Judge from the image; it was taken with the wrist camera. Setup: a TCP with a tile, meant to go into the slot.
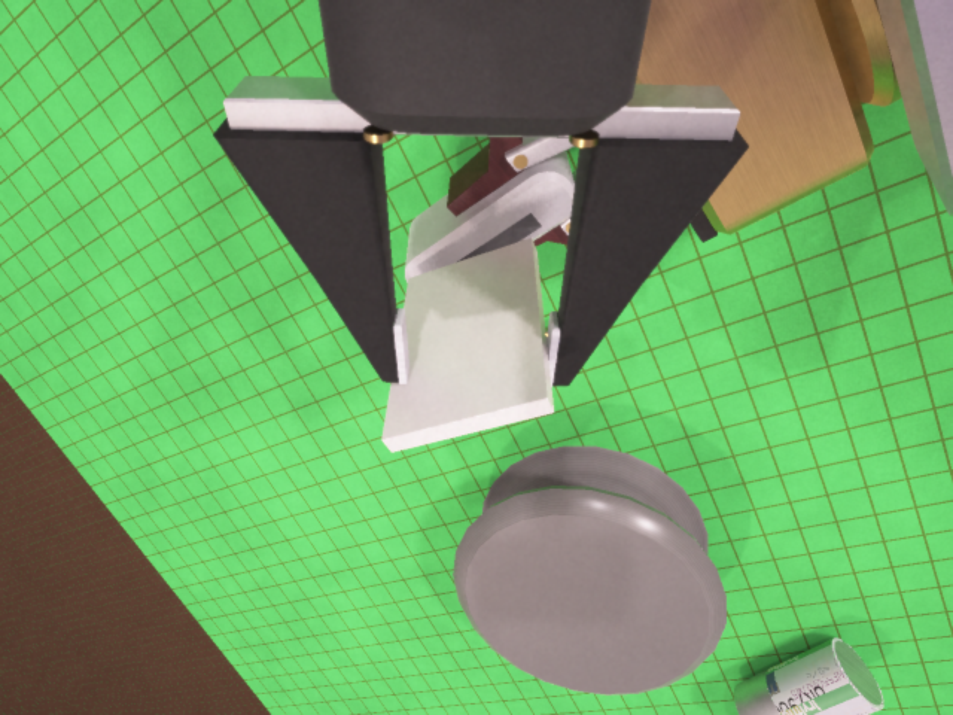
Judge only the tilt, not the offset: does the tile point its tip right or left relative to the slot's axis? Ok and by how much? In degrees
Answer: right, 2 degrees
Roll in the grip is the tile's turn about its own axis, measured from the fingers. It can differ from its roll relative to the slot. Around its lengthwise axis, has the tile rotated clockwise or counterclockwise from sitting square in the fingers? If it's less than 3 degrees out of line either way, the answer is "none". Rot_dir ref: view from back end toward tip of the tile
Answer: counterclockwise
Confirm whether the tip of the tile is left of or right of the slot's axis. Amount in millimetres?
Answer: left, 3.5 mm
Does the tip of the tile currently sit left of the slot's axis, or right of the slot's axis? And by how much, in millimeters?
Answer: left, 3.5 mm
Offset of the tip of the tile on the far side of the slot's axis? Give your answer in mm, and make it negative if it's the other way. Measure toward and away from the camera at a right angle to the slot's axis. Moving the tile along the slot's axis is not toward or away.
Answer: -0.4
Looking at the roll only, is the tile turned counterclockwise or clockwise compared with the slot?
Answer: clockwise
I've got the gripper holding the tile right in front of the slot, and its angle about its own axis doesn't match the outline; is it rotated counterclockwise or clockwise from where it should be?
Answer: It's rotated 16° clockwise from where it should be.
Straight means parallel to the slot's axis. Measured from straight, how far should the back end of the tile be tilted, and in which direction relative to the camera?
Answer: 2°, away from the camera
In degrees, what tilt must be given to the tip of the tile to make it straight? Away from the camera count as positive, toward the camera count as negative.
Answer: -2°
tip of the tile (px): (471, 264)
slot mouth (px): (481, 255)
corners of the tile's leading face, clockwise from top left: (408, 278), (531, 237), (537, 250), (415, 290)
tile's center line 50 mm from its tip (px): (467, 371)
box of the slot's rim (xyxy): [425, 212, 542, 293]
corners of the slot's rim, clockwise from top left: (425, 282), (530, 212), (542, 226), (438, 293)
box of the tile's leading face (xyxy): [408, 237, 537, 290]
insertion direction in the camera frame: [-0.01, -0.71, 0.70]
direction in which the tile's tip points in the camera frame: [0.01, -0.69, 0.73]
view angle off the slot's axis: 36 degrees
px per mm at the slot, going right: 3.0
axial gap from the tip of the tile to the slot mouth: 5.5 mm
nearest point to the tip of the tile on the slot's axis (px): (482, 265)
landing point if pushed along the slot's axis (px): (471, 254)
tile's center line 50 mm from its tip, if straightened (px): (472, 376)
